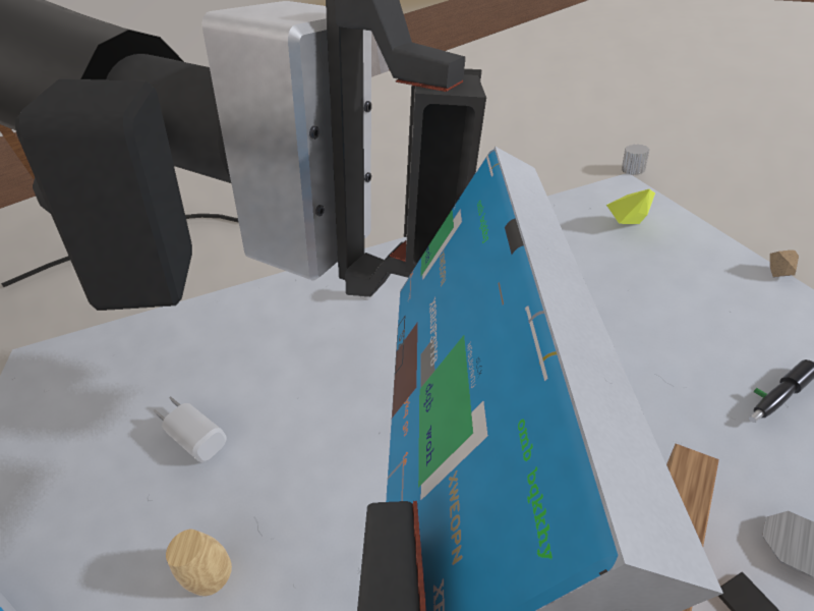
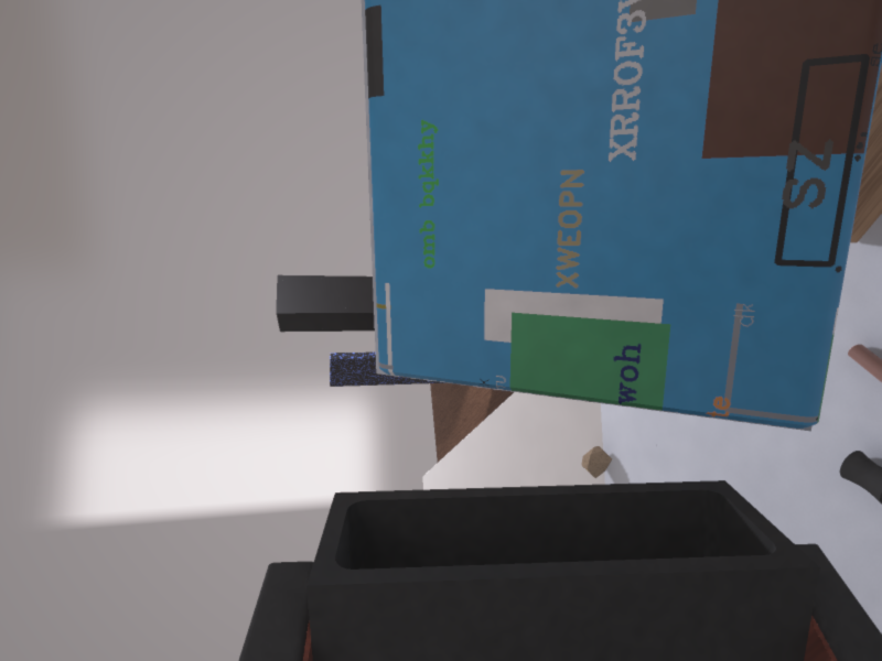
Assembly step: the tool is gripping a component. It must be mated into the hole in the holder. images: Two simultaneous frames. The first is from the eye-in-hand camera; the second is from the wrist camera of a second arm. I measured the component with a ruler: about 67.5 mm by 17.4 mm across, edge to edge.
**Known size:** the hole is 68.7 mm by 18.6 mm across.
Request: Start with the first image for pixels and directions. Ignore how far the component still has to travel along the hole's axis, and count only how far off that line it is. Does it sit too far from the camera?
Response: Yes.
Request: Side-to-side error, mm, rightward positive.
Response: 6 mm
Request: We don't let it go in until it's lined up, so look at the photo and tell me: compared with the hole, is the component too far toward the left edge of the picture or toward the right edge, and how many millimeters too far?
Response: Toward the right edge, 6 mm
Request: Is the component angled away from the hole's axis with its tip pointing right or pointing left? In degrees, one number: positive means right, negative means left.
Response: +0.6
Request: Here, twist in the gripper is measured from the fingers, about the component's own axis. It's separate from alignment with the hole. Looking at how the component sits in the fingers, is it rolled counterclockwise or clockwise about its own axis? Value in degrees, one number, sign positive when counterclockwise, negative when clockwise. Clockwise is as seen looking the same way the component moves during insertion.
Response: -26.2
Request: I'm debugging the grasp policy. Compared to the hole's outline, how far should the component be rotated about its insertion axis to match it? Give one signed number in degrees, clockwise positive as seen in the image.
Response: -24.5°
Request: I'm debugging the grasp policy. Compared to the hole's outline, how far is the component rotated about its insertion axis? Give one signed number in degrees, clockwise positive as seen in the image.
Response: 24.5°
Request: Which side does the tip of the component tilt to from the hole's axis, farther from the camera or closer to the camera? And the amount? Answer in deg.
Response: closer, 0.1 degrees
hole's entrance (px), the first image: (441, 195)
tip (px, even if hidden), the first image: (460, 236)
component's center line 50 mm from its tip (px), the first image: (471, 328)
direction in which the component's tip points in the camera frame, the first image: [0.03, -0.62, 0.78]
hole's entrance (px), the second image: (547, 525)
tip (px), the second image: (572, 382)
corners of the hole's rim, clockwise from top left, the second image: (349, 500), (718, 489), (785, 554), (331, 570)
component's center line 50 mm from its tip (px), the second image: (588, 64)
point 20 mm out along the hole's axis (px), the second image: (551, 413)
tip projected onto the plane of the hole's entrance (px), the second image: (566, 501)
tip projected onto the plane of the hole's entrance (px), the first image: (457, 208)
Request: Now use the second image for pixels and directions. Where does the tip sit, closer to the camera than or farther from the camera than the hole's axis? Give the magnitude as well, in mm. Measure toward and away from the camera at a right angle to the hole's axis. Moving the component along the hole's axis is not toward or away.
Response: farther, 8 mm
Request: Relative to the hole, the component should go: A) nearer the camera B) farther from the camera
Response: A
